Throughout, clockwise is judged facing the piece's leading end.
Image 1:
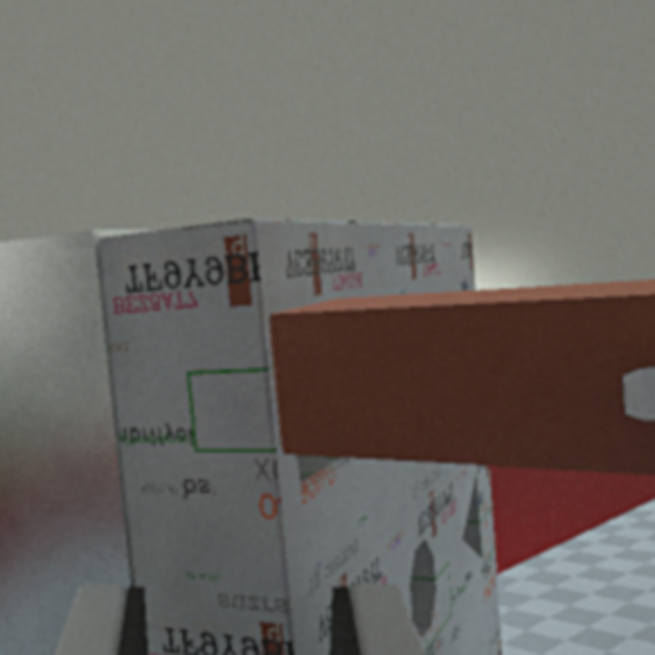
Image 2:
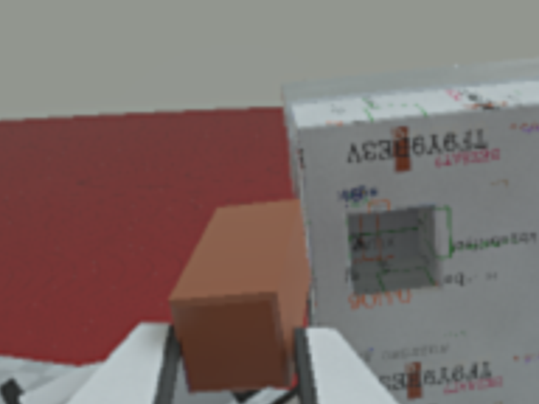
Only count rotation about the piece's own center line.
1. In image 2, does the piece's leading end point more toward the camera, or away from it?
away
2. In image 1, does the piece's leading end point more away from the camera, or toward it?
away
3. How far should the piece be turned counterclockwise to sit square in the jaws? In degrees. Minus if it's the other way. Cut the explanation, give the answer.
10.3
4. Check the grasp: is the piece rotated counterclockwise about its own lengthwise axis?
no
